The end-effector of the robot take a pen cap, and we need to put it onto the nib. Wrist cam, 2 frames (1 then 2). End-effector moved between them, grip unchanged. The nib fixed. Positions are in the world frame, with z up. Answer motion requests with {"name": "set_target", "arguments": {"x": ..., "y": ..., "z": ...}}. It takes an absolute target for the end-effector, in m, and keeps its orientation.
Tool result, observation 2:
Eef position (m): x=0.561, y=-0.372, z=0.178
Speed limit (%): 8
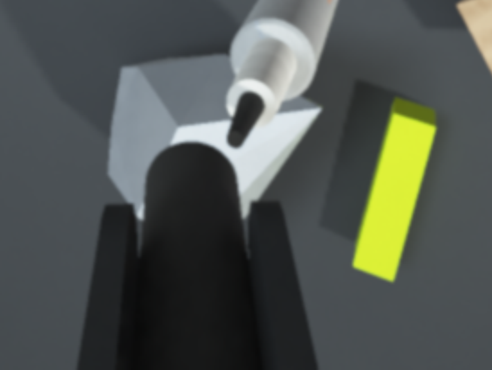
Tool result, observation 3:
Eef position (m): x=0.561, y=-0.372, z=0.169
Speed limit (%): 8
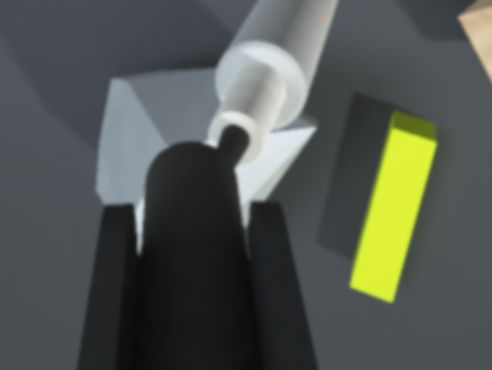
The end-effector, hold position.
{"name": "set_target", "arguments": {"x": 0.561, "y": -0.372, "z": 0.169}}

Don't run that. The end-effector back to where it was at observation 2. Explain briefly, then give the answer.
Now at x=0.561, y=-0.372, z=0.169
Move by x=0.000, y=0.000, z=0.009
x: 0.561 + 0.000 = 0.561
y: -0.372 + 0.000 = -0.372
z: 0.169 + 0.009 = 0.178
So: {"name": "set_target", "arguments": {"x": 0.561, "y": -0.372, "z": 0.178}}
